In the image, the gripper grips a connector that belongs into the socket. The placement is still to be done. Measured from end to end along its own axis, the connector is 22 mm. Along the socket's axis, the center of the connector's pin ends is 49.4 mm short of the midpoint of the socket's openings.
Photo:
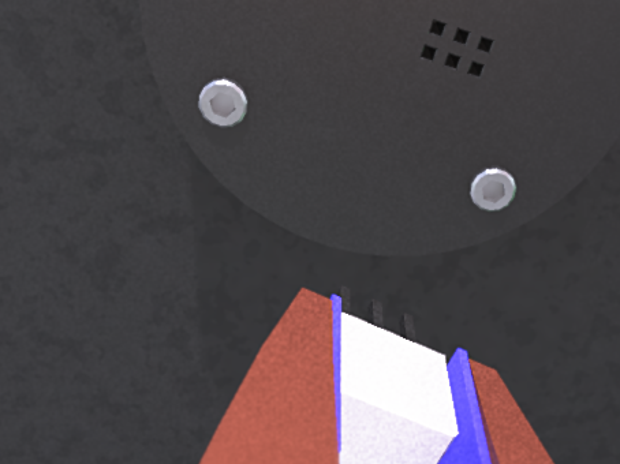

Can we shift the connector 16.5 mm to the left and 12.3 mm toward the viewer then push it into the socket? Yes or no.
No. That move goes the wrong way. Twist the connector 8° anticlockwise, as seen from its rear end. Shift the connector 16.5 mm to the right and 12.3 mm toward the viewer. Then slide it straight in.
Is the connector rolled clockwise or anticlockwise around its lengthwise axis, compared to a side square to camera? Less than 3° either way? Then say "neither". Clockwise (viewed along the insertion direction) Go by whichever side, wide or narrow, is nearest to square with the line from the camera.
clockwise
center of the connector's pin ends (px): [366, 318]
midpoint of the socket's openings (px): [457, 49]
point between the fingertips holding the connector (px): [373, 369]
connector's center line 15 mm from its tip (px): [370, 398]
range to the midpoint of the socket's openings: 14.3 cm
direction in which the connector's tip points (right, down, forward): [-0.05, -0.49, 0.87]
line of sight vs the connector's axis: 28°
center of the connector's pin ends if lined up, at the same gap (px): [510, 170]
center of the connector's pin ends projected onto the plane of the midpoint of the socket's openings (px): [359, 159]
